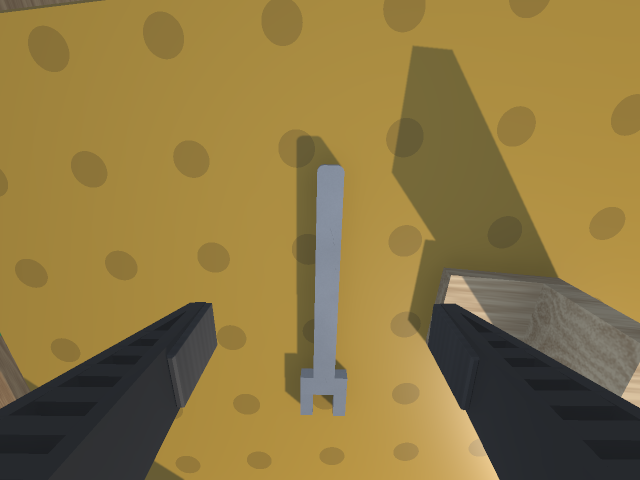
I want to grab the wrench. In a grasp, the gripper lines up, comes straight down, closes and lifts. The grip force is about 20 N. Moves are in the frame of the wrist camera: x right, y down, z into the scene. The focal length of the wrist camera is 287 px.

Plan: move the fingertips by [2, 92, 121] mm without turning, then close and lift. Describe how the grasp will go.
It's held firmly, and lifts cleanly.

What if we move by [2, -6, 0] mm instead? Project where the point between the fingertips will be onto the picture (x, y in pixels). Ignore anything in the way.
[330, 304]

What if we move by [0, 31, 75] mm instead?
[321, 340]

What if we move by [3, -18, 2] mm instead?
[330, 262]

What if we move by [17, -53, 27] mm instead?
[364, 169]

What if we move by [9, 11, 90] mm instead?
[335, 299]

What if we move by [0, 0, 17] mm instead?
[321, 310]

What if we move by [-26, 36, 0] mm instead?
[236, 446]

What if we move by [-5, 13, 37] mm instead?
[310, 328]
